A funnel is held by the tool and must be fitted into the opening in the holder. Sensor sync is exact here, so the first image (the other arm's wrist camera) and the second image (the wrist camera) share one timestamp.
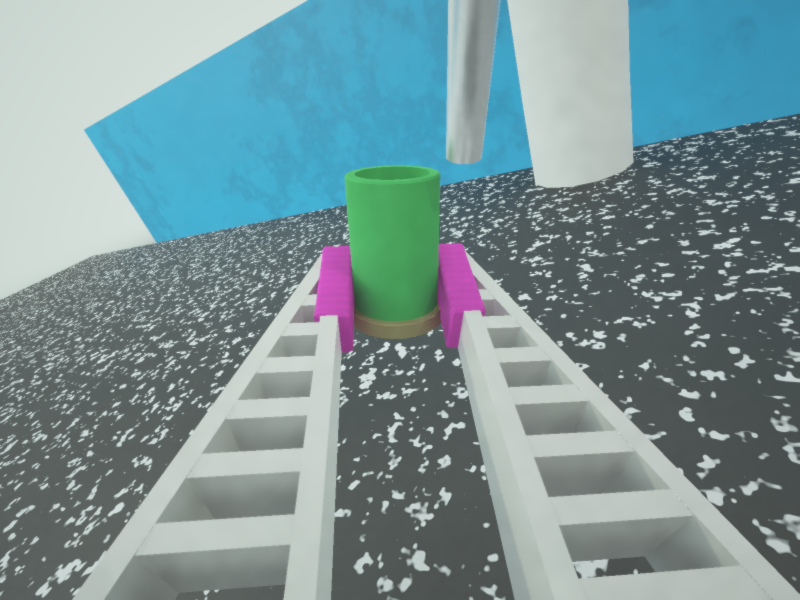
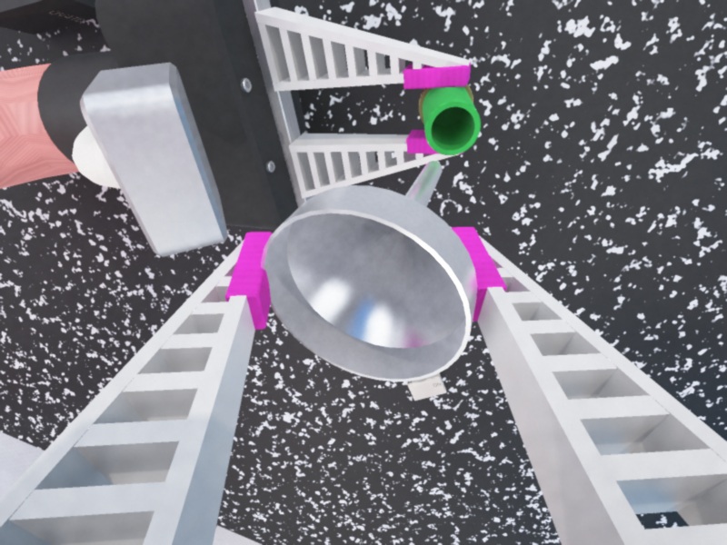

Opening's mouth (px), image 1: [392, 172]
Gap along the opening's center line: 3.5 mm
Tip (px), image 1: [463, 156]

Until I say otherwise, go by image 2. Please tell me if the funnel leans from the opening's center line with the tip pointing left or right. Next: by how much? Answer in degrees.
Right, 14.2 deg

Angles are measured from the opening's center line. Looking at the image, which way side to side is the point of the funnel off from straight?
Right
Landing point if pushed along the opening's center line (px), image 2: [432, 165]

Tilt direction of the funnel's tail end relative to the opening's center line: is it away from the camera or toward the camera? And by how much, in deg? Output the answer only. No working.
Toward, 5.4 deg

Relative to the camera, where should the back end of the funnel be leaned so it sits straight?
Away from the camera
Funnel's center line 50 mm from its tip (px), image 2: [393, 242]

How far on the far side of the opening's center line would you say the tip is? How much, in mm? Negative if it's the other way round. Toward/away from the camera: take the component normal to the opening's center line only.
+10.8

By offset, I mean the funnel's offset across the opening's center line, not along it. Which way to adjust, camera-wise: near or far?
Near.

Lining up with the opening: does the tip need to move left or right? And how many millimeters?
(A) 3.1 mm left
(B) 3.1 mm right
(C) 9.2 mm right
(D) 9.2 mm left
C
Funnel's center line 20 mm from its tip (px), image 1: [472, 21]
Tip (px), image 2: [433, 169]
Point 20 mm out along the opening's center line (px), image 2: [459, 151]
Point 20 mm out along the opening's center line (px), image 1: [388, 52]
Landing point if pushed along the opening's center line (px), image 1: [462, 176]
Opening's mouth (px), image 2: [452, 129]
